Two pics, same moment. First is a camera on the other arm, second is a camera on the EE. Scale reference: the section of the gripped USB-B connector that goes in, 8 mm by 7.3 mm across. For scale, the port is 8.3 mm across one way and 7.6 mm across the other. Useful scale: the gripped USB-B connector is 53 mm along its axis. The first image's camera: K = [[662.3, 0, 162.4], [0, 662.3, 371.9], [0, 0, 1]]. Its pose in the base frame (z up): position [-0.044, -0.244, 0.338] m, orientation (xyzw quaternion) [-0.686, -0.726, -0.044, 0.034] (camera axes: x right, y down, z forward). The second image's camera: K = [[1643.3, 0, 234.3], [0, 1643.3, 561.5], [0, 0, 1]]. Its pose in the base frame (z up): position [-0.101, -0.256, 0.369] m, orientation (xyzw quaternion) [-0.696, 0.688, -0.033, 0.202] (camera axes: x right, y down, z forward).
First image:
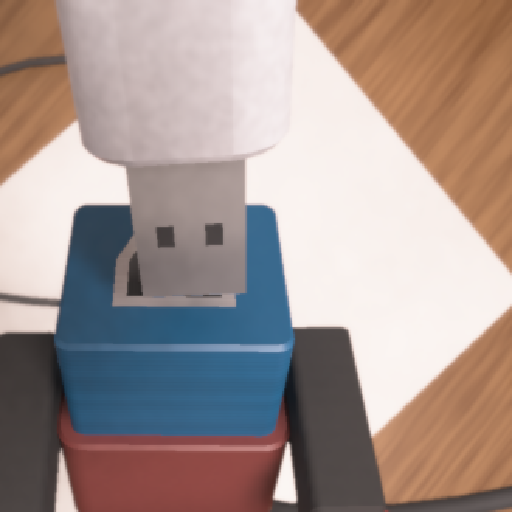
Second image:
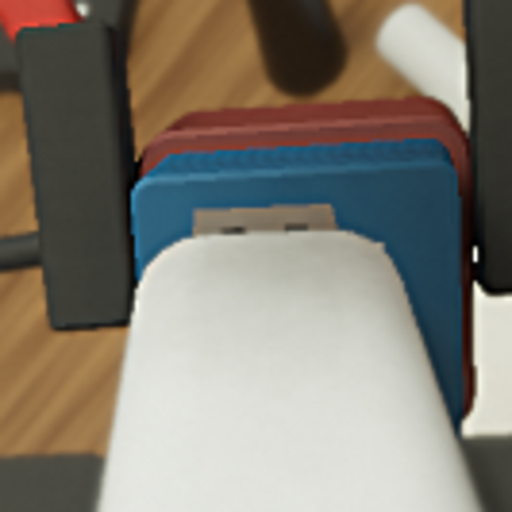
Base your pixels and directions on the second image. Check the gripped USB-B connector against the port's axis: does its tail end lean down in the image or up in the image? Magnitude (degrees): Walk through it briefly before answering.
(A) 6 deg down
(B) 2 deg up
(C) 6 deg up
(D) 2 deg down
Tip at (265, 267)
30 mm back along its center line: (280, 457)
If it were straight, that would be at (218, 391)
The difference has a component of 66.8 px down in the image
At about 22.55 px/mm, that's 66.8 / 22.55 = 3.0 mm
Its tail end leans asin(3.0 / 30) = 6° that way, so its tip points up in the image
Final answer: A
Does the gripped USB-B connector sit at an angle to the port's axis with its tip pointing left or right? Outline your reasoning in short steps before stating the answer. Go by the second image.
Tip at (265, 267)
30 mm back along its center line: (280, 457)
If it were straight, that would be at (218, 391)
The difference has a component of 61.7 px right
At about 23.25 px/mm, that's 61.7 / 23.25 = 2.7 mm
Its tail end leans asin(2.7 / 30) = 5° that way, so its tip points left
Final answer: left
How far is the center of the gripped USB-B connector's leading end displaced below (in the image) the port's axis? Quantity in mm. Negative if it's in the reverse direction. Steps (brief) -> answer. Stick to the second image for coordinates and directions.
Tip at (265, 267), port at (300, 326)
Gap along the axis ≈ 3.9 mm
Pushed straight in, it lands at (269, 256)
Its miss has a component of 70.2 px up in the image
Scale that way ≈ 15.98 px/mm
Offset = 70.2 / 15.98 = 4.4 mm
Final answer: -4.4
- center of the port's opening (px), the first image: (174, 267)
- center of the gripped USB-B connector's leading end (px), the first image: (194, 269)
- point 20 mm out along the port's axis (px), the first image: (175, 45)
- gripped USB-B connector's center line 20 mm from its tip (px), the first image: (176, 2)
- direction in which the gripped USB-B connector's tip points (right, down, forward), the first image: [0.09, 0.70, 0.71]
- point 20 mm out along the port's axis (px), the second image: (282, 408)
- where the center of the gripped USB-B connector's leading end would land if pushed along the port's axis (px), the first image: (193, 302)
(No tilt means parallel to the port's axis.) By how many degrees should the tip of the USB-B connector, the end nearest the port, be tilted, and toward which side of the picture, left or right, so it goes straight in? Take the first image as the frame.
5° to the left
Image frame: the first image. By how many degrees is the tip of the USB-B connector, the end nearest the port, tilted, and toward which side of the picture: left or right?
5° to the right
